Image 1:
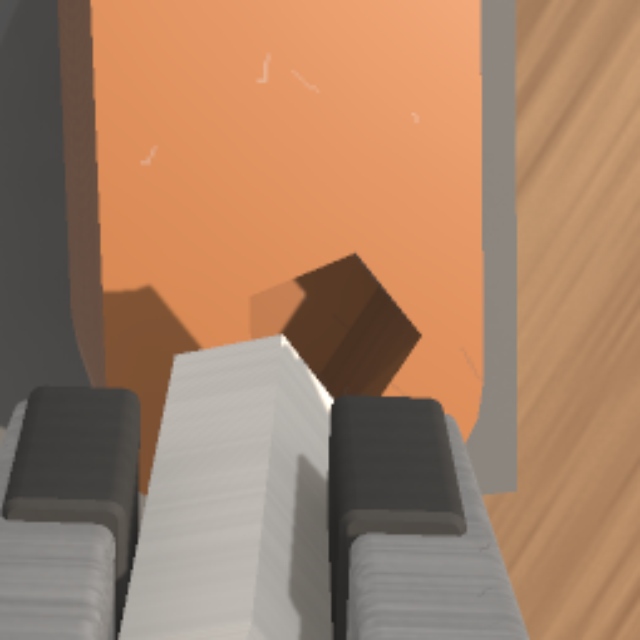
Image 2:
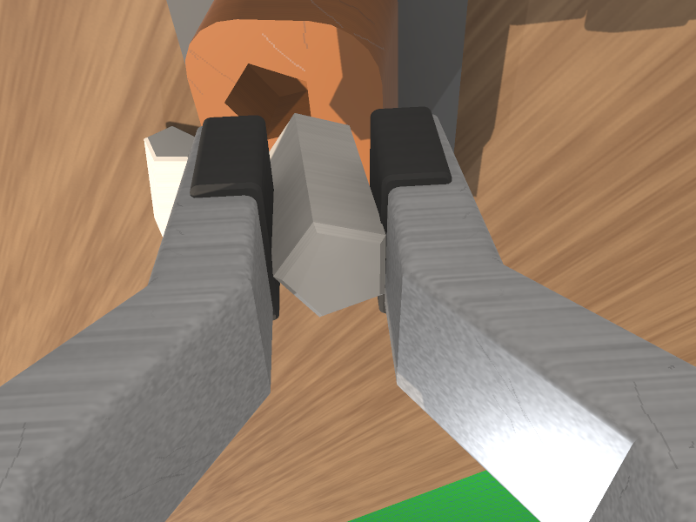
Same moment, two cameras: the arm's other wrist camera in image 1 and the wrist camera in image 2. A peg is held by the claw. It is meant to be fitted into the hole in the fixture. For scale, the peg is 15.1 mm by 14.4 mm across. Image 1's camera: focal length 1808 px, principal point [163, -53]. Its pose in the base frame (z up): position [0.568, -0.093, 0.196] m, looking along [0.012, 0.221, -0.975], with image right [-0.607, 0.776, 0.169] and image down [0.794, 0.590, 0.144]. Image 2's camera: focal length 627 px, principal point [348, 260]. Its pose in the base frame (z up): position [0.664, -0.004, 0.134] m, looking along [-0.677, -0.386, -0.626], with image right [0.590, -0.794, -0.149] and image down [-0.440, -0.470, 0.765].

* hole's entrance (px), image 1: [328, 344]
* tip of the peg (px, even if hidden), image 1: [251, 401]
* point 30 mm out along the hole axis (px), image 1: [430, 487]
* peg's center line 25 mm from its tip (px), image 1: [224, 613]
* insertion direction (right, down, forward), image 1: [-0.17, -0.14, 0.98]
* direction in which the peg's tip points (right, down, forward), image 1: [0.12, -0.38, 0.92]
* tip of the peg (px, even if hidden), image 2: [311, 151]
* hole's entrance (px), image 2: [271, 104]
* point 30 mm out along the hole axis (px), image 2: [227, 223]
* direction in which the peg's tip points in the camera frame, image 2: [-0.14, -0.59, 0.80]
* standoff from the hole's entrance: 11.9 mm
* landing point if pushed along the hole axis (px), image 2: [323, 108]
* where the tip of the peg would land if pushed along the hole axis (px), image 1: [222, 350]

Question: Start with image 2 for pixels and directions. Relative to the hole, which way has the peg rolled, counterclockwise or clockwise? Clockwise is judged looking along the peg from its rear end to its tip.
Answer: clockwise

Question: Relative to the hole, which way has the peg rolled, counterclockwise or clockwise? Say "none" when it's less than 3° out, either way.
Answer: none

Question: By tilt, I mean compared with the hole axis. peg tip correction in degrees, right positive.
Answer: 11

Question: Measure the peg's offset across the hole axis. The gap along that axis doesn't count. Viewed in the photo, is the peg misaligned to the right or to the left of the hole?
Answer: Right

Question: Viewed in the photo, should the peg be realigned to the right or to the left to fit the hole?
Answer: Left

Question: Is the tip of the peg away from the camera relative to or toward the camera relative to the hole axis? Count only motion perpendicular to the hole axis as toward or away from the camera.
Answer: toward

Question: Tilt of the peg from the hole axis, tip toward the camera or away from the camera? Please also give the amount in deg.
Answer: away, 19°

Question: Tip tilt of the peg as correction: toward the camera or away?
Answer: As correction, the tip should be tilted 19° toward the camera.
